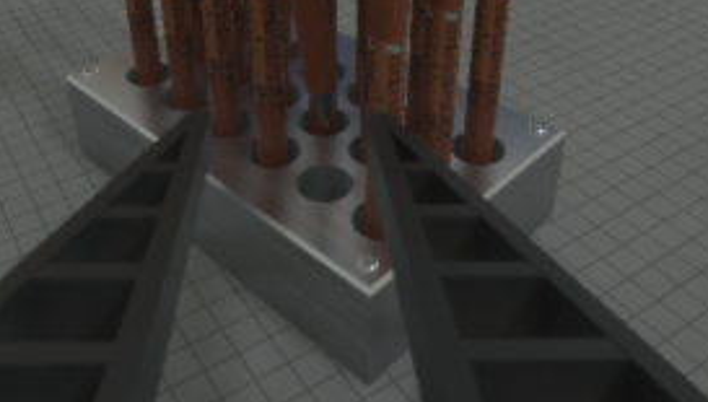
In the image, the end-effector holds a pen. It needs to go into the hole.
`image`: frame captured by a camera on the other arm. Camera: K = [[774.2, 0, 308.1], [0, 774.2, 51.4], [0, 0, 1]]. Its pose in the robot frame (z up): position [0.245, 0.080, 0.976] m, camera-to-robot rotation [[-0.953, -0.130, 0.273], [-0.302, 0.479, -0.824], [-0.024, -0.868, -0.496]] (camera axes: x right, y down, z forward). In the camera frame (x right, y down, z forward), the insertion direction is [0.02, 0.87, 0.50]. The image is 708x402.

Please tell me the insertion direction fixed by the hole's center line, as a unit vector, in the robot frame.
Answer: [0.00, 0.00, -1.00]

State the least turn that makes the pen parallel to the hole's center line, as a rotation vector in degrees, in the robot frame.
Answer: [-1, -7, 0]

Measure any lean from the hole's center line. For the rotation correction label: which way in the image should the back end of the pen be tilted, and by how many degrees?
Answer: Right, 6.4°

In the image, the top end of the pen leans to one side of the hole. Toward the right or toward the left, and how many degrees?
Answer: Toward the left, 6.4°

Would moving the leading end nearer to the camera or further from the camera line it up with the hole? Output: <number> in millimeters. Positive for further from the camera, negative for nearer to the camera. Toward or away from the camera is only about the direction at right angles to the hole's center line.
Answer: -1.2

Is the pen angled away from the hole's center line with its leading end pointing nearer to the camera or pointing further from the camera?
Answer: Nearer

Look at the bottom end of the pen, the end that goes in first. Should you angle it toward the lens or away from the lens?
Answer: away
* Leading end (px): [327, 127]
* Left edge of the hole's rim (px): [295, 183]
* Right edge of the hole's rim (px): [353, 182]
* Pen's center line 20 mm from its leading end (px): [316, 52]
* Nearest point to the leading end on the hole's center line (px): [323, 130]
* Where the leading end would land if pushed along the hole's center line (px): [328, 179]
